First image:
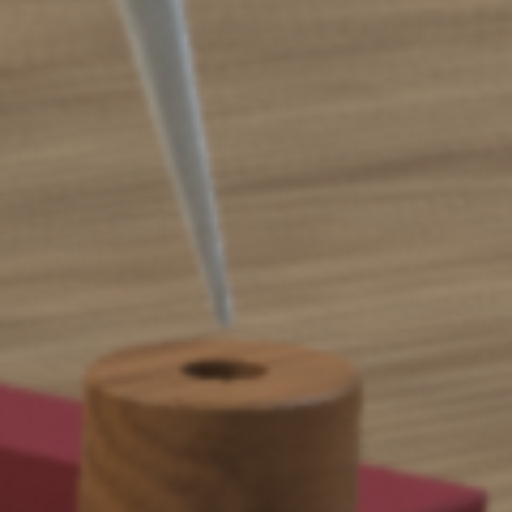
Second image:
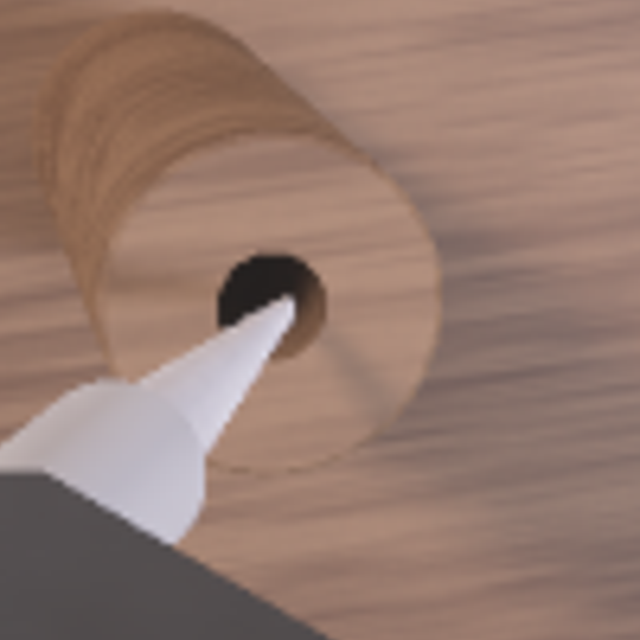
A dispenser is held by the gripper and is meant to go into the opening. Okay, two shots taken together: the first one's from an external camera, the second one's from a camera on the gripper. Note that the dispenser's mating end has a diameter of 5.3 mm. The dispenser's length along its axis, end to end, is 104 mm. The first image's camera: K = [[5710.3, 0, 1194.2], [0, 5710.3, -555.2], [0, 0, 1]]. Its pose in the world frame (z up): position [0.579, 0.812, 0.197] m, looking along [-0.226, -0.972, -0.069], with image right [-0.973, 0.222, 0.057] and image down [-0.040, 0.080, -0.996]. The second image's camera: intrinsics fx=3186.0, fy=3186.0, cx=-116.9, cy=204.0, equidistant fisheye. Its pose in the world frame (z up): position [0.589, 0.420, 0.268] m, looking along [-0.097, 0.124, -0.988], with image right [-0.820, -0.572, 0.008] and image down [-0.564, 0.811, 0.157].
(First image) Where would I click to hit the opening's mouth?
[224, 370]
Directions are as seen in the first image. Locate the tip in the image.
[225, 323]
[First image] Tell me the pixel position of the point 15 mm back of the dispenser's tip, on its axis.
[177, 120]
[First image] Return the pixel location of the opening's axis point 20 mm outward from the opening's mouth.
[238, 73]
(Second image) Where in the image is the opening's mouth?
[272, 306]
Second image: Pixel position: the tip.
[285, 308]
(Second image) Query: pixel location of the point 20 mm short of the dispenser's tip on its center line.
[201, 389]
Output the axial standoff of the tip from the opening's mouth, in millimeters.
3.0
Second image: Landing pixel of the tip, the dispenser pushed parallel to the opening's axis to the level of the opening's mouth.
[278, 297]
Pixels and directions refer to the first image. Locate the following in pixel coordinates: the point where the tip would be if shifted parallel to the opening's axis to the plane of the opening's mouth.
[223, 368]
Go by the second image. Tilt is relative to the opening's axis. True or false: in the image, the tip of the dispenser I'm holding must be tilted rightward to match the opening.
False
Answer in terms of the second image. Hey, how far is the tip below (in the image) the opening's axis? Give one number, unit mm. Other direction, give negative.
-0.5
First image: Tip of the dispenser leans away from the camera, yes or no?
Yes
